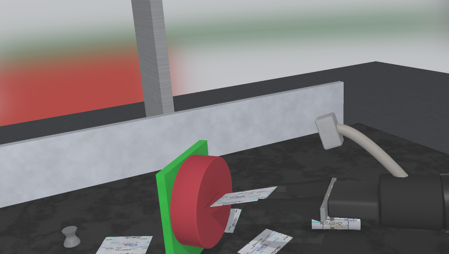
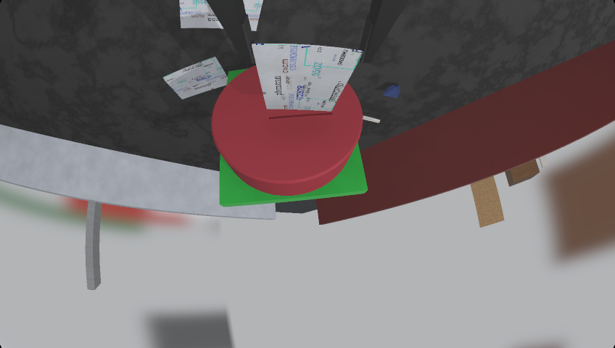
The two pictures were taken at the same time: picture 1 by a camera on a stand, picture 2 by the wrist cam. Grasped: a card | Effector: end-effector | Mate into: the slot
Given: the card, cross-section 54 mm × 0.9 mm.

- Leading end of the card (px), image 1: [218, 200]
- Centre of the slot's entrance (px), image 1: [212, 200]
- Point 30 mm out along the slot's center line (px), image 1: [230, 202]
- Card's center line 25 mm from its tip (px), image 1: [232, 198]
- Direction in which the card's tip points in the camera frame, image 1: [-0.87, 0.20, 0.46]
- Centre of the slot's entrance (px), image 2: [300, 115]
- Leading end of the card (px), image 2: [299, 109]
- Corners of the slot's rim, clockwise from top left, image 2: [269, 117], [331, 112], [332, 114], [269, 119]
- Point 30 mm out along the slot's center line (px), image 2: [301, 92]
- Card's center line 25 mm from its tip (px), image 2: [301, 96]
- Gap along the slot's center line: 0.93 cm
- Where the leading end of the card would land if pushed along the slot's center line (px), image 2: [299, 115]
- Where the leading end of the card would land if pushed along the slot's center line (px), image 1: [212, 199]
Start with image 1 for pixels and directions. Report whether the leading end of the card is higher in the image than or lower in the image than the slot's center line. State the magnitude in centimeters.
0.09 cm higher
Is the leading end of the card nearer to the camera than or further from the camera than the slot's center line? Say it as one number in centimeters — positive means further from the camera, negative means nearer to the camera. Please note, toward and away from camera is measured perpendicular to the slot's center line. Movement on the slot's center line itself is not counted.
0.13
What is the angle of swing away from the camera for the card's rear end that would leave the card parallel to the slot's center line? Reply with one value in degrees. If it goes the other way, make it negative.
8
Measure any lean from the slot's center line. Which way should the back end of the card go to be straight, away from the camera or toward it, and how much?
Away from the camera, 8 degrees.
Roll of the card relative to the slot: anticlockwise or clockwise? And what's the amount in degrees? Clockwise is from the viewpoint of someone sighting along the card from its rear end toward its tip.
6° clockwise
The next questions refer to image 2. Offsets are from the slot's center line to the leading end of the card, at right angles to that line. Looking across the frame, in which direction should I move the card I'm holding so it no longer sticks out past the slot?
To the right.
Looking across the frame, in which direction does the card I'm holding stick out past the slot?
To the left.
